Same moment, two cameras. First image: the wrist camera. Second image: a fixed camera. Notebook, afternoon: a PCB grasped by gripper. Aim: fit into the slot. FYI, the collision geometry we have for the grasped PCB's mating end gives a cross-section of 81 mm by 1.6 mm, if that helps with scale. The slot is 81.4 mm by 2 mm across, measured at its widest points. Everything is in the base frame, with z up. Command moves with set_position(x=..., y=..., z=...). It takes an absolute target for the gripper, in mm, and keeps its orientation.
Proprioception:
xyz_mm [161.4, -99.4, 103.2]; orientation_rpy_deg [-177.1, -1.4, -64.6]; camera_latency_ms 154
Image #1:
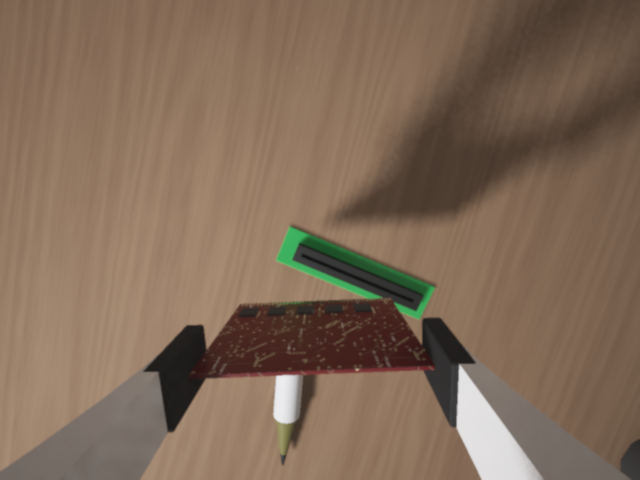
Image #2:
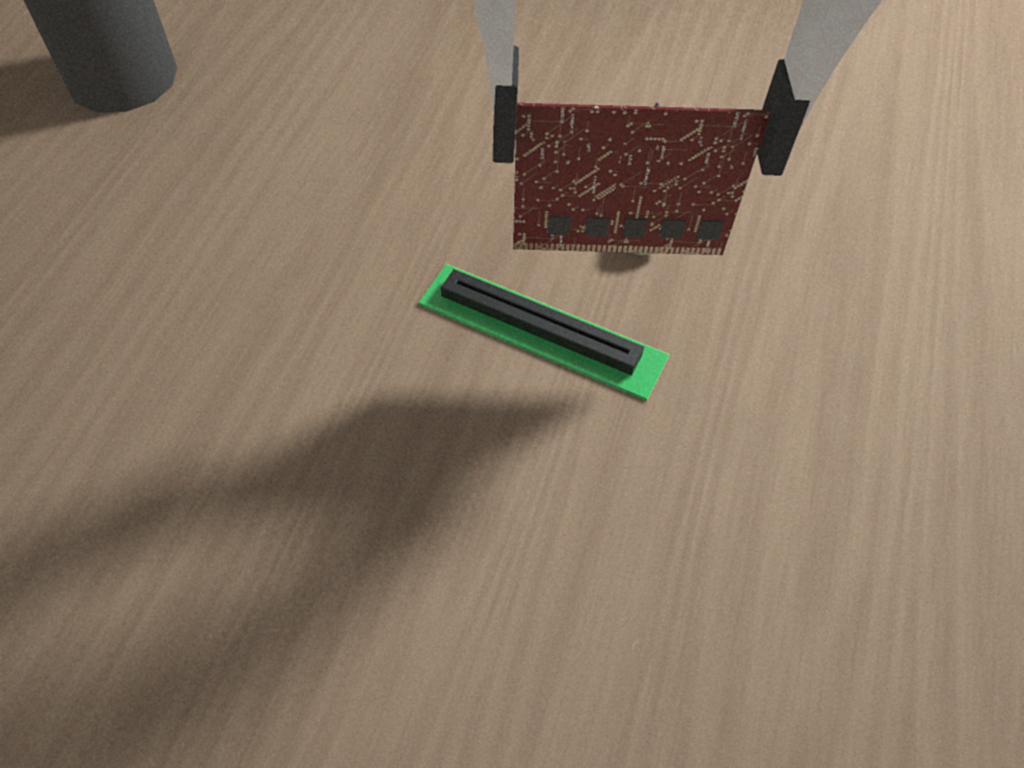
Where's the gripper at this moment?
[161.4, -99.4, 103.2]
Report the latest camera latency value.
154 ms
